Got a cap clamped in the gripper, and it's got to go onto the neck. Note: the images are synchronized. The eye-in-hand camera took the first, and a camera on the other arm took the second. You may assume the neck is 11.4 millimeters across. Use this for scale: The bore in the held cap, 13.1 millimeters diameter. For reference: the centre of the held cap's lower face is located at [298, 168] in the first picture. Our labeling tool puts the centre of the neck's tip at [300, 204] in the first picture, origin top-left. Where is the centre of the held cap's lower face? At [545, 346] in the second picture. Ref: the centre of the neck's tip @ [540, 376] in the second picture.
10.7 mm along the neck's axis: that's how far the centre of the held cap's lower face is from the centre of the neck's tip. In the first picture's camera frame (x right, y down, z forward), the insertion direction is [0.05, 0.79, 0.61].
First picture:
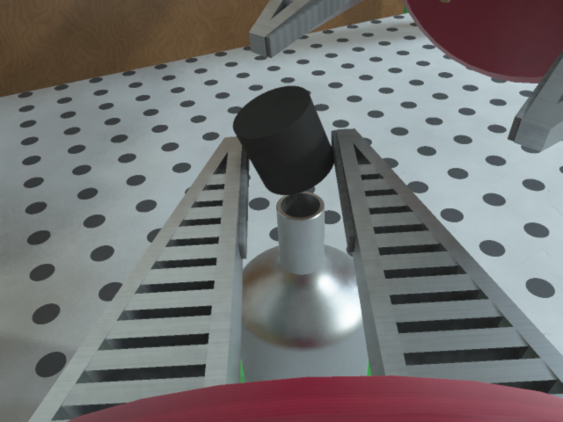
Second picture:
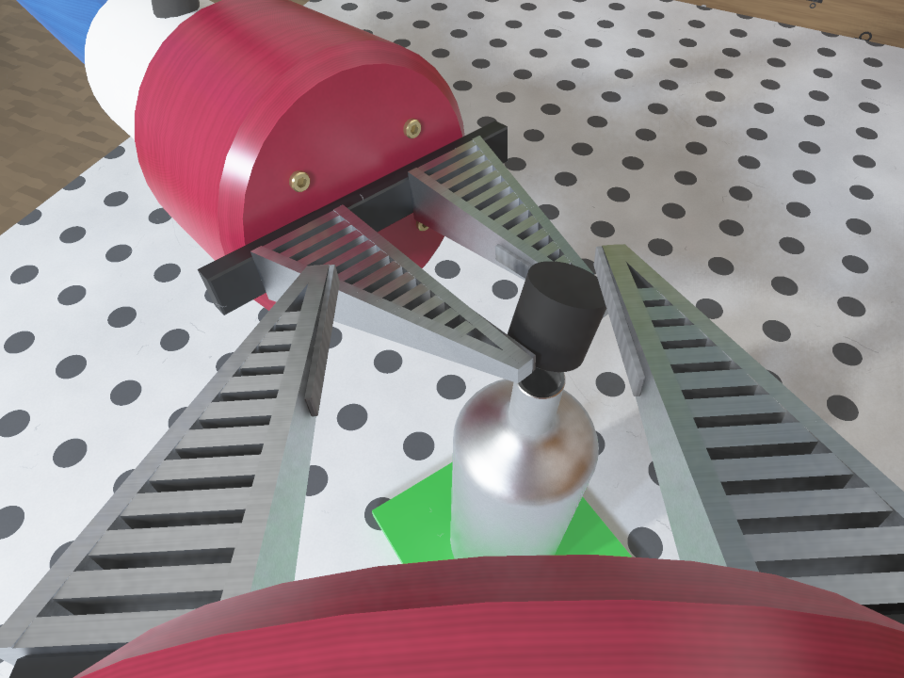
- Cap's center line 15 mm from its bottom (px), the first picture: [272, 114]
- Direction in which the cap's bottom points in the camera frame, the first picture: [0.38, 0.68, 0.63]
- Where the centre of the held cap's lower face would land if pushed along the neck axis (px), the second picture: [538, 374]
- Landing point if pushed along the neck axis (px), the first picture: [299, 206]
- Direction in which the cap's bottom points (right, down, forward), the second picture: [-0.21, 0.78, 0.59]
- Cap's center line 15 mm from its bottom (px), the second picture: [568, 287]
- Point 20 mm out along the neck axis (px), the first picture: [298, 129]

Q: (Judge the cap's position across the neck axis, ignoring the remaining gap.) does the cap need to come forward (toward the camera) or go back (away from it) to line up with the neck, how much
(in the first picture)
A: back, 1 mm

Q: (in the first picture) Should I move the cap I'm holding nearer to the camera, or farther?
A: I should move it farther.

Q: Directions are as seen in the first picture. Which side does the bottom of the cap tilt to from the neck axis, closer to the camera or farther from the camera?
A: Farther

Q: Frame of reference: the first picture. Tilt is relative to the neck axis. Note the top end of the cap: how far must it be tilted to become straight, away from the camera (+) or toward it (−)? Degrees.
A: 5.4°

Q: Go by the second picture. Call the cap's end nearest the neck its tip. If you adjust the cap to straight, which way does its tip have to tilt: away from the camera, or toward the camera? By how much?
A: Away from the camera, 18.9 degrees

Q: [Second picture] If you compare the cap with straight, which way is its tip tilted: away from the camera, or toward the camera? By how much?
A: Toward the camera, 18.9 degrees
